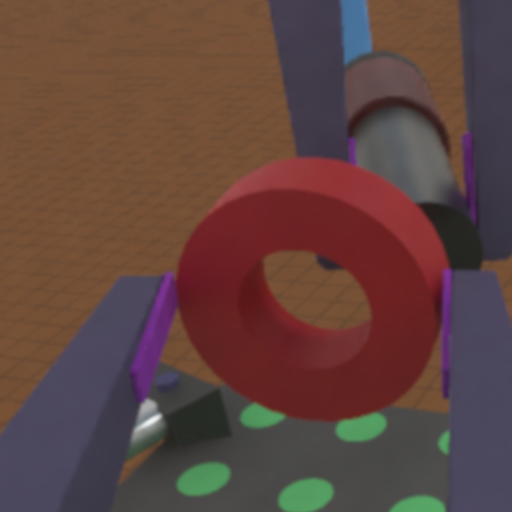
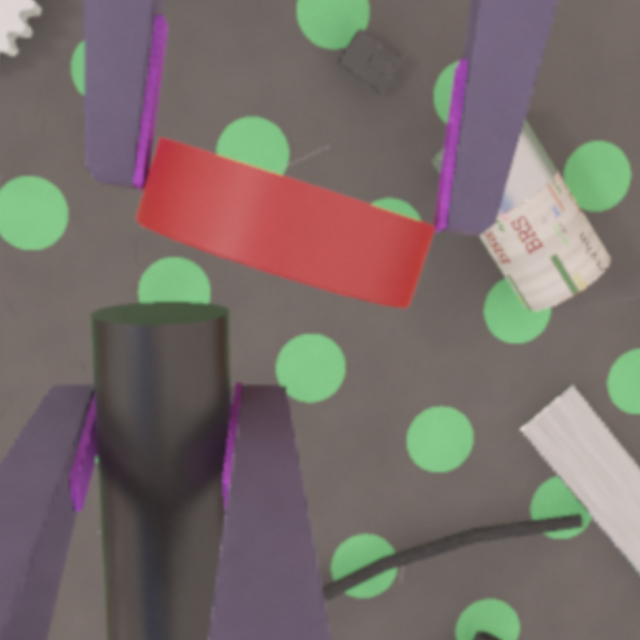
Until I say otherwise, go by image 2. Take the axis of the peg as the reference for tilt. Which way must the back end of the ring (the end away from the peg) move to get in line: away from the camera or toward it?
Toward it
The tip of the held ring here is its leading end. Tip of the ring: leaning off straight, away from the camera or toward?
Toward
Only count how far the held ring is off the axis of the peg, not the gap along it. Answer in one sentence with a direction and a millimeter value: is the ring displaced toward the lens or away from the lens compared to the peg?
It is displaced 3.1 mm toward the lens.
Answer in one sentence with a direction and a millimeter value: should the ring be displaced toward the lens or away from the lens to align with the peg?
It should be displaced 3.1 mm away from the lens.
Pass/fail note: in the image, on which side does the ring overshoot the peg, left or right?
Right
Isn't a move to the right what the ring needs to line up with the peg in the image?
No
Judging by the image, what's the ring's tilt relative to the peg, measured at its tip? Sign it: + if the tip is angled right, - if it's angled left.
-19°
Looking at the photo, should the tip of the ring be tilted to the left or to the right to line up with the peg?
To the right.
